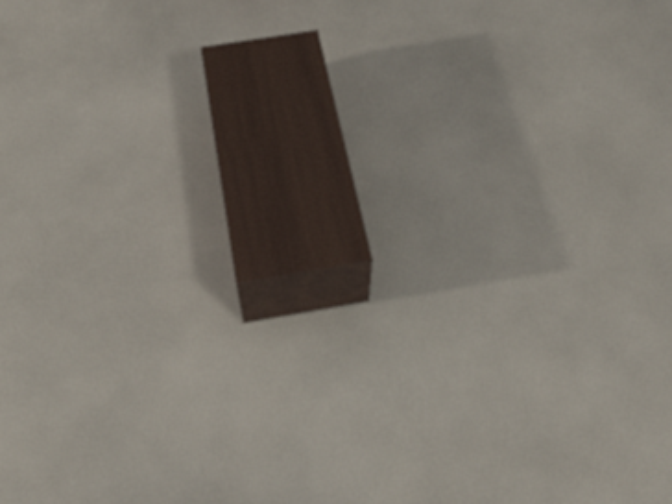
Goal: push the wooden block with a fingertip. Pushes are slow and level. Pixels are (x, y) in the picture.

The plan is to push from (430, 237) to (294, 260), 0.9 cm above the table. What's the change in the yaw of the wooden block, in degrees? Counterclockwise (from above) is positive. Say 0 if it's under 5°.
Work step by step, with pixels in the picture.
In the picture, it goes mostly left.
The center of mass is at (282, 170). Projected to the push's height, it's at (282, 181).
The push's line passes below the center of mass.
Pushing left, below the center of mass, turns it clockwise.
Answer: -27
